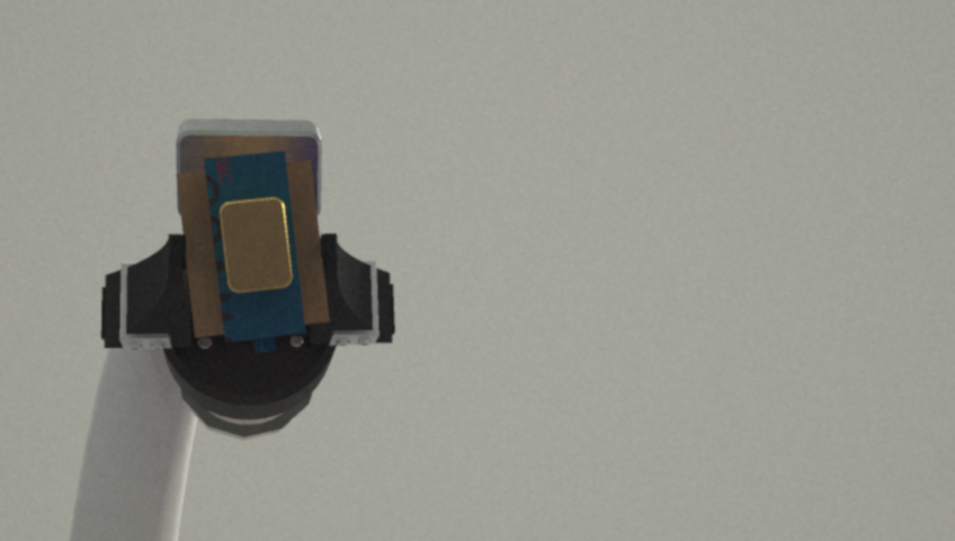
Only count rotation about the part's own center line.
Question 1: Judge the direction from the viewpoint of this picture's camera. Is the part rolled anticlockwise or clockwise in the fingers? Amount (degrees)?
Anticlockwise, 6.1 deg
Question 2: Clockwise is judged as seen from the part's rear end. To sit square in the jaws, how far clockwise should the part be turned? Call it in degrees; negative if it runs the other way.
-6.1
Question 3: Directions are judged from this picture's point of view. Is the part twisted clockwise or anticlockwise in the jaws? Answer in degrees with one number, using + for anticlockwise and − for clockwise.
6.1
